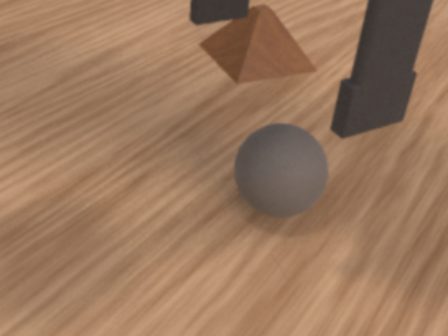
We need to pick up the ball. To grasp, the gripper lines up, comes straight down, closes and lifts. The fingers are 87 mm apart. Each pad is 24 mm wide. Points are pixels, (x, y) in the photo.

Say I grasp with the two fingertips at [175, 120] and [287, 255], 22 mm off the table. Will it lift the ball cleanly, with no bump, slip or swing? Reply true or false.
false
